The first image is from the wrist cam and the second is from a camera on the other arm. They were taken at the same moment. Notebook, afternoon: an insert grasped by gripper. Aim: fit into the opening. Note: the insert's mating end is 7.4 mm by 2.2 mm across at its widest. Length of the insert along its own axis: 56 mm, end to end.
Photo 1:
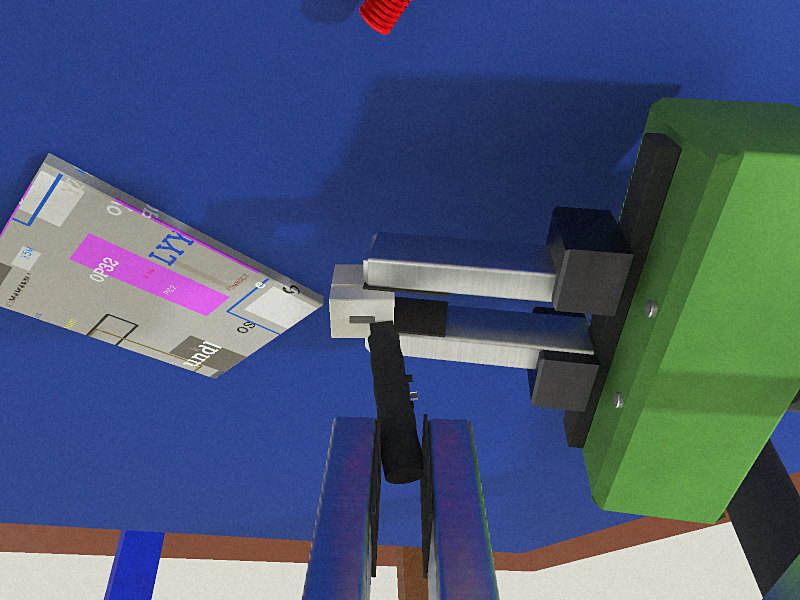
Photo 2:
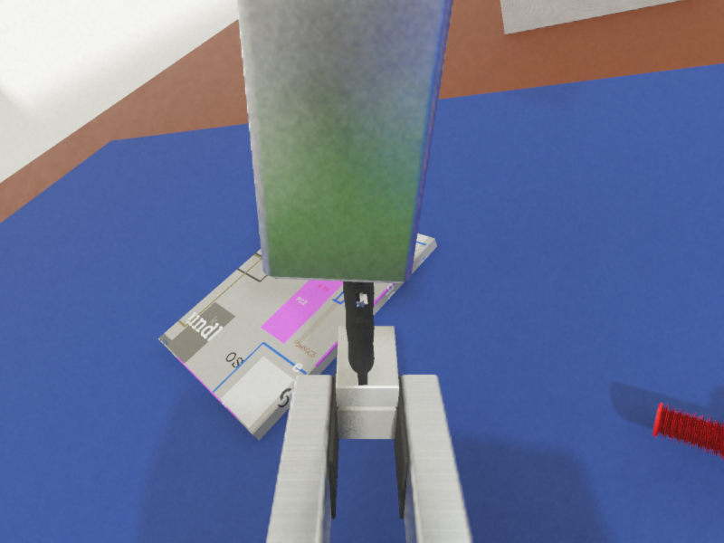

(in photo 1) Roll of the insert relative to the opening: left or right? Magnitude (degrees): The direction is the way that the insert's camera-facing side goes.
left, 5°
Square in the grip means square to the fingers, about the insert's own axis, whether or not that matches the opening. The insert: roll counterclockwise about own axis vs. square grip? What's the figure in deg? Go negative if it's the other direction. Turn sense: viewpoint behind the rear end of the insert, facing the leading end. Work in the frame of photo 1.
5
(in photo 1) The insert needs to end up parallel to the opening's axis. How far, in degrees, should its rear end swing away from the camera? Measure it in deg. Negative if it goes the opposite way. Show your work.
If it were straight, the insert would be seen about 36° from end-on
It's seen about 37° from end-on
Its rear end leans 37 - 36 = 1° away from the camera, so its leading end points toward the camera
Answer: -1
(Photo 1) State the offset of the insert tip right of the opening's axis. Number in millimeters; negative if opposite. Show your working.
Leading end at x=381, y=324, opening at x=362, y=319
Gap along the axis ≈ 0.5 mm
Pushed straight in, it lands at x=381, y=323
Its miss has a component of 19.5 px right
Scale that way ≈ 3.17 px/mm
Offset = 19.5 / 3.17 = 6.2 mm
Answer: 6.2
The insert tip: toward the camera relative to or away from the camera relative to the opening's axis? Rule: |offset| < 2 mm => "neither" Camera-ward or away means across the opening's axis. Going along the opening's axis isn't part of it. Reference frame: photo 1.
neither
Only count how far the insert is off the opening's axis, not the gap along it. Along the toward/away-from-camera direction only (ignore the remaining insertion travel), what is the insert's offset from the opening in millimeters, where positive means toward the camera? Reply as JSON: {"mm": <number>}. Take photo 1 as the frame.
{"mm": -1.1}
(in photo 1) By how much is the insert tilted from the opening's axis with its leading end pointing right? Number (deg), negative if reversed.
-6
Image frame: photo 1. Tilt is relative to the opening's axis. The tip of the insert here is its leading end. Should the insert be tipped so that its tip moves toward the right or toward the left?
Its tip should move toward the right.
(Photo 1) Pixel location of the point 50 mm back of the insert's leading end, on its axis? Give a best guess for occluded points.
x=401, y=453
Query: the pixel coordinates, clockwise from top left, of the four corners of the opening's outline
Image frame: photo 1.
x=349, y=316, x=374, y=316, x=375, y=323, x=349, y=323
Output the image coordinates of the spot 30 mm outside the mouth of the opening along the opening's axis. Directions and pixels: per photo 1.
x=357, y=385
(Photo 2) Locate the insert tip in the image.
x=361, y=372
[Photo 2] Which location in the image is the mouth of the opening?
x=366, y=354
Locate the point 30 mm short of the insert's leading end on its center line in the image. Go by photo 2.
x=358, y=287
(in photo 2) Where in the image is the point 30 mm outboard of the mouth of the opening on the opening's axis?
x=368, y=259
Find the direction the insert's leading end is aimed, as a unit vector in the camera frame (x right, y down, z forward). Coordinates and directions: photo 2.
[0.02, 0.71, 0.71]
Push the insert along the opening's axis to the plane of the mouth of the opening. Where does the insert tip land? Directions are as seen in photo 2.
x=361, y=373
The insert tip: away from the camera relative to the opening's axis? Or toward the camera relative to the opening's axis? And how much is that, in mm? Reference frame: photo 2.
toward, 6.1 mm
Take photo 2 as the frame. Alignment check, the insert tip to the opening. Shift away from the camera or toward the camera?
away
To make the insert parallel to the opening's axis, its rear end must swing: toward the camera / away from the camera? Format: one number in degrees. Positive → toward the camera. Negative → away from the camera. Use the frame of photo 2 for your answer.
-6
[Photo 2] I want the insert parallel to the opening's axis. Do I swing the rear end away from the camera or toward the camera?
away
